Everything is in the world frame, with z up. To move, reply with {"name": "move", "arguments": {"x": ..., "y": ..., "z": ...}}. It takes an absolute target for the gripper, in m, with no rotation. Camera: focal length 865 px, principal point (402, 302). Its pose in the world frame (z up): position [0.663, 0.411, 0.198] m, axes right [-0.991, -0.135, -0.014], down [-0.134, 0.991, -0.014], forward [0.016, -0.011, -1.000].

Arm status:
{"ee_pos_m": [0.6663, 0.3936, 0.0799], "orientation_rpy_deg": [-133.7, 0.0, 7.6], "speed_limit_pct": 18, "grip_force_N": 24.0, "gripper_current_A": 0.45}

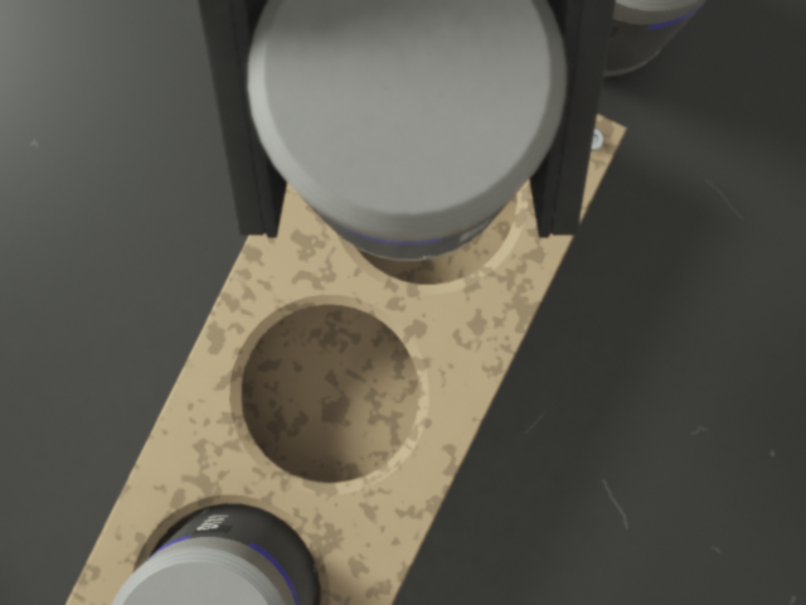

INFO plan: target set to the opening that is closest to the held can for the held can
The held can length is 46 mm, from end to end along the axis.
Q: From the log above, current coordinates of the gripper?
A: [0.6663, 0.3936, 0.0799]
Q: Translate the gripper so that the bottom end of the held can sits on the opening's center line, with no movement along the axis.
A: {"name": "move", "arguments": {"x": 0.6627, "y": 0.3933, "z": 0.0799}}
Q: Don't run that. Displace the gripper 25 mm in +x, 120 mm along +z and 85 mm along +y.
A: {"name": "move", "arguments": {"x": 0.6913, "y": 0.4786, "z": 0.1999}}
